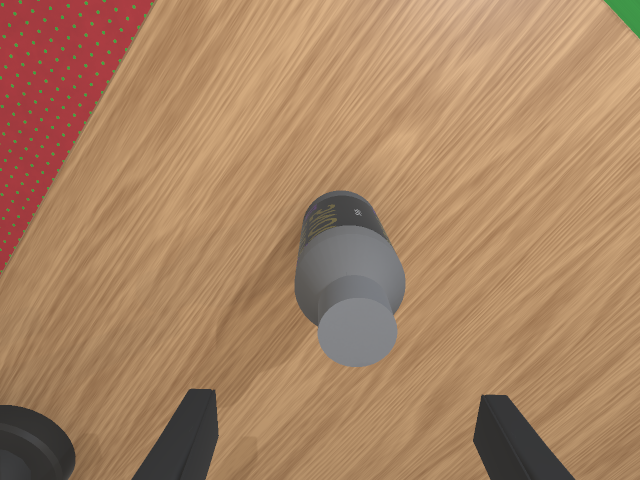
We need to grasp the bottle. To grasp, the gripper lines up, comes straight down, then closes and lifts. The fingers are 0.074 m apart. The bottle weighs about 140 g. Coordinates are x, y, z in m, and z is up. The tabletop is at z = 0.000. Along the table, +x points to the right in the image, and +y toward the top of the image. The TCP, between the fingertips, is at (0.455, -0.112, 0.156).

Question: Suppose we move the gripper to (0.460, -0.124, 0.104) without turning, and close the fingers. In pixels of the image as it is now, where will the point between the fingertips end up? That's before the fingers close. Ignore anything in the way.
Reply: (350, 347)

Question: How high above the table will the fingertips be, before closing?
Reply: 0.104 m

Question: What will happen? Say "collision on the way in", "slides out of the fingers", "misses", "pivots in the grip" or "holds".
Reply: slides out of the fingers

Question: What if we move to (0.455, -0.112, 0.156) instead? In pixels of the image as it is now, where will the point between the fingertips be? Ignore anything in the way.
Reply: (346, 415)
